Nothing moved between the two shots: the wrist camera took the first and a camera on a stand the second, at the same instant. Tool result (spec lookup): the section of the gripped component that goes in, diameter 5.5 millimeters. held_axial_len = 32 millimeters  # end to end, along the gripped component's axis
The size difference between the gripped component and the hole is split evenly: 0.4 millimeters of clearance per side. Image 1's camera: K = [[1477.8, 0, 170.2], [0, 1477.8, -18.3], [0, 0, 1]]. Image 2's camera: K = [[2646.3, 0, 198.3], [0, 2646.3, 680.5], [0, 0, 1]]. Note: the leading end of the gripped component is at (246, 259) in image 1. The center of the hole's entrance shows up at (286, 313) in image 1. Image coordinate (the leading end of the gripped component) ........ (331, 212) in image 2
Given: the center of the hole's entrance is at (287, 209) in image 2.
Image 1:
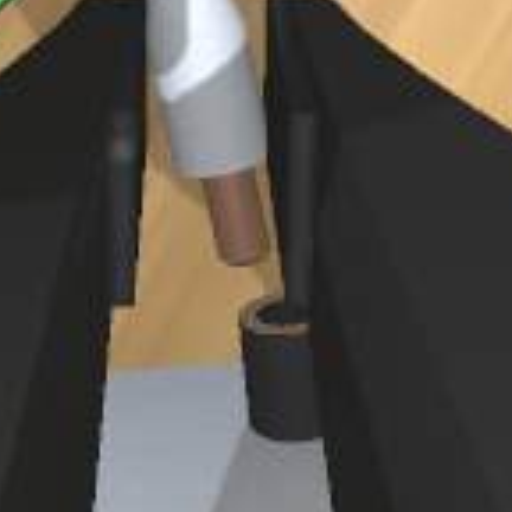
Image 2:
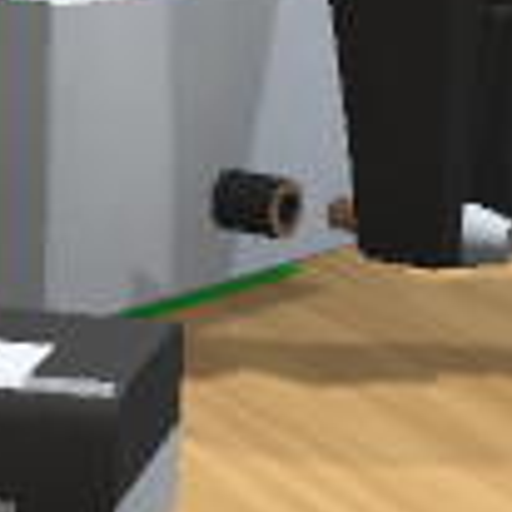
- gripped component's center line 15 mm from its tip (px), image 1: (215, 122)
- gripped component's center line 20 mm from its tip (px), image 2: (443, 231)
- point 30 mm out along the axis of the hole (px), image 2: (446, 235)
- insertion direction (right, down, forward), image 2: [-0.82, -0.23, 0.52]
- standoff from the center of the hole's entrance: 0.0063 m
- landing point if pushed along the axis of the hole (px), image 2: (299, 206)
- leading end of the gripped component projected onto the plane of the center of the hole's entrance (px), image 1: (252, 315)
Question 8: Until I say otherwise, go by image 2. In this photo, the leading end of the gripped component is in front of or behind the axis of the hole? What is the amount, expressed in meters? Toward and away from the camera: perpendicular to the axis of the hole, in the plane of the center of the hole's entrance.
0.0035 m behind
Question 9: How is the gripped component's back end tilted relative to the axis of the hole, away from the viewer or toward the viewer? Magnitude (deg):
6.9° away
